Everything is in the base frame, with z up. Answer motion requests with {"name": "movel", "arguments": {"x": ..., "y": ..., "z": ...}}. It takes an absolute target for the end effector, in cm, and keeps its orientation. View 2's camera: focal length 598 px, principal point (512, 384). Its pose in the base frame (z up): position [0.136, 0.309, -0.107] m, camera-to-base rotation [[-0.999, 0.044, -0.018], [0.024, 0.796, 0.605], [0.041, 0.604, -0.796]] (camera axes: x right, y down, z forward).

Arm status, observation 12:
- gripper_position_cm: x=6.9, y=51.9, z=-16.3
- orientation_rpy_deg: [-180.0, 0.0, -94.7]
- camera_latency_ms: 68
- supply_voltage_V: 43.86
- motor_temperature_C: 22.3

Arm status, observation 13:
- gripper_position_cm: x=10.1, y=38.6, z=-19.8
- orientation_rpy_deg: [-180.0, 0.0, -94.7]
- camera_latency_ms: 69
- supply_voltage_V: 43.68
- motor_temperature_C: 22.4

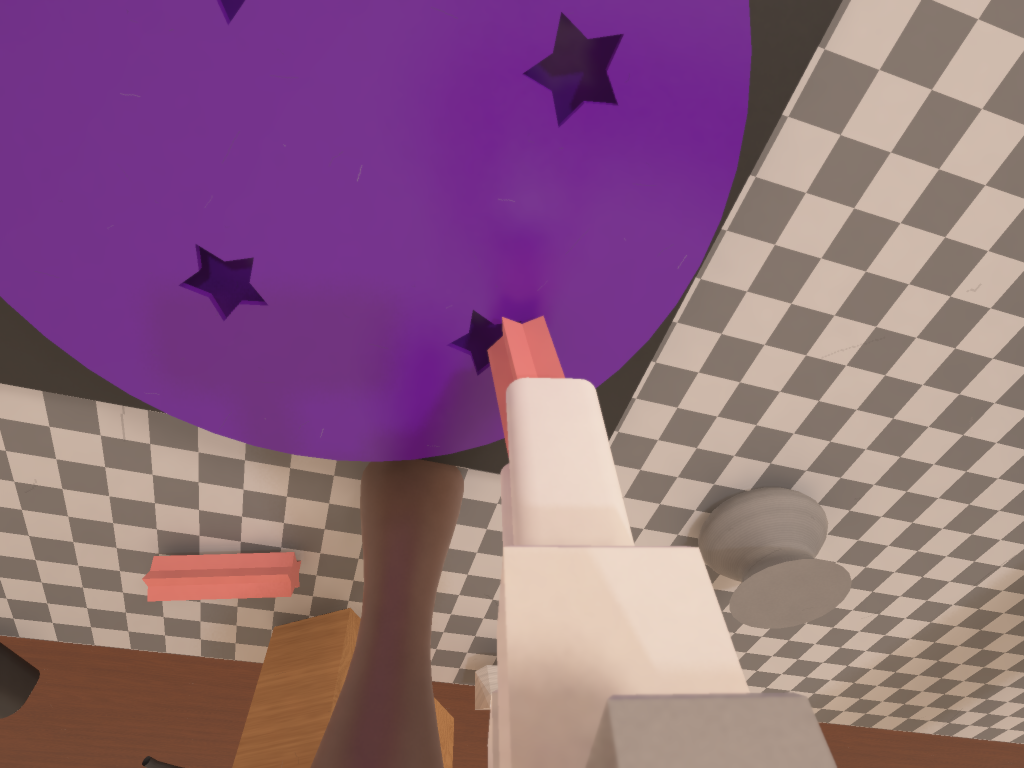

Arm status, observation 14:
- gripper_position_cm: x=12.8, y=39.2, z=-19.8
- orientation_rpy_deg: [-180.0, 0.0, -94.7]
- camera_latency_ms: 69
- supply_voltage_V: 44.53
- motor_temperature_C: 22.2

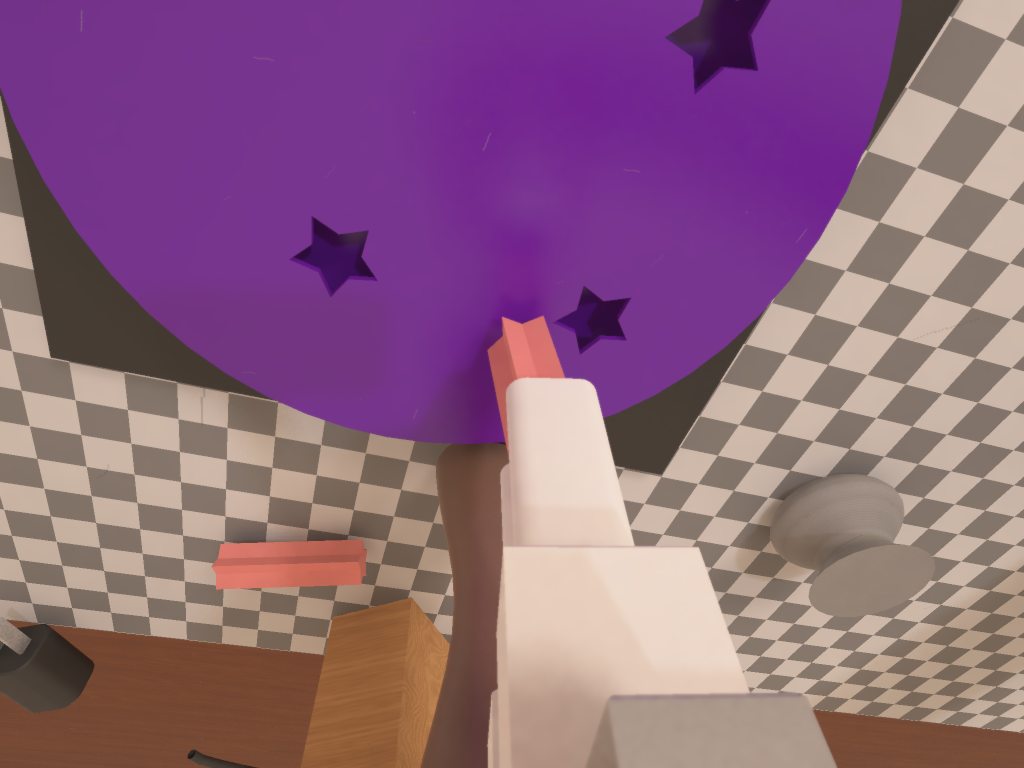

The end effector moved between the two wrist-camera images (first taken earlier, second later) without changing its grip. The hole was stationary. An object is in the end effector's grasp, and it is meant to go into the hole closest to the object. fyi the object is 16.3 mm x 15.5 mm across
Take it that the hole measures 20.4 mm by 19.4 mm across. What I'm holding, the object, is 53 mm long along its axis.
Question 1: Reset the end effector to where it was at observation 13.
{"name": "movel", "arguments": {"x": 10.1, "y": 38.6, "z": -19.8}}
